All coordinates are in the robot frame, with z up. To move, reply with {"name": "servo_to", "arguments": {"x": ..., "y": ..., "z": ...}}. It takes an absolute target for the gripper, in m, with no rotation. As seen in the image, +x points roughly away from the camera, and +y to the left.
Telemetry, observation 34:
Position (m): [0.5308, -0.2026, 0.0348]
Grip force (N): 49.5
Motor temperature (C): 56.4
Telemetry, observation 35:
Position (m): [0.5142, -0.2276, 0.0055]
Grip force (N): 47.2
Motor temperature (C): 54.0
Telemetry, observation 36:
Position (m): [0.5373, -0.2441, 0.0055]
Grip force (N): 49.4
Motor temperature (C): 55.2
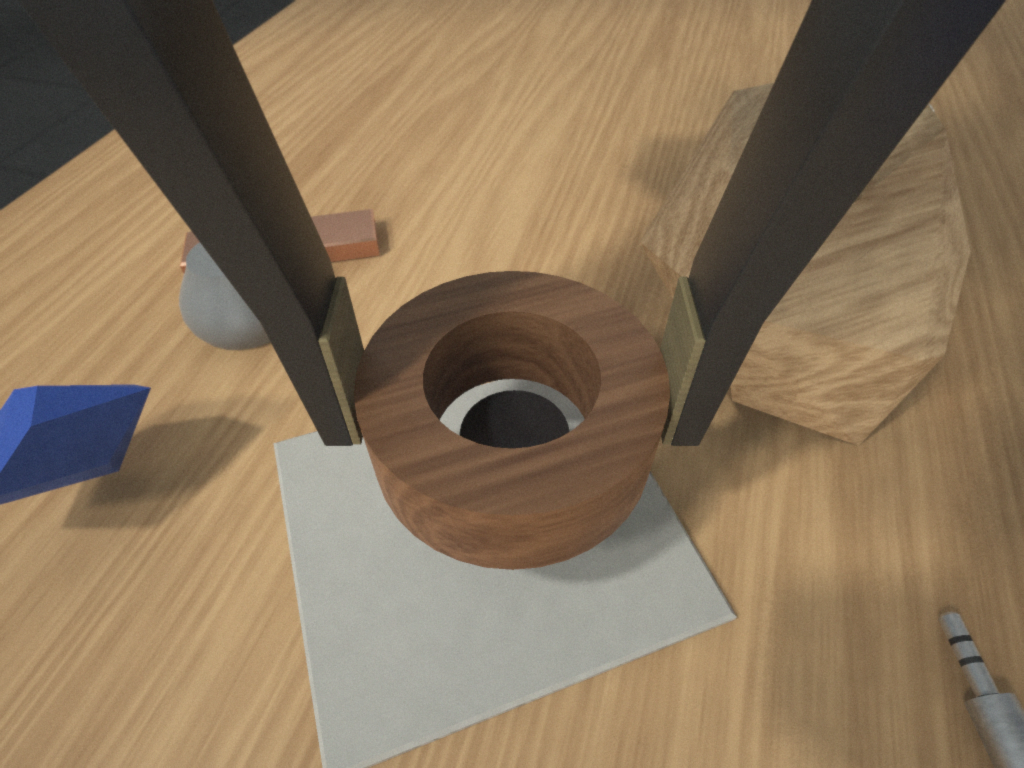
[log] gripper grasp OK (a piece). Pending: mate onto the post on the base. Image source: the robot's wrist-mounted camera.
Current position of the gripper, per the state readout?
[0.5373, -0.2441, 0.0055]
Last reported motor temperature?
55.2 C
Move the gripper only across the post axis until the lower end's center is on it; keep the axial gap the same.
{"name": "servo_to", "arguments": {"x": 0.5397, "y": -0.2444, "z": 0.0055}}
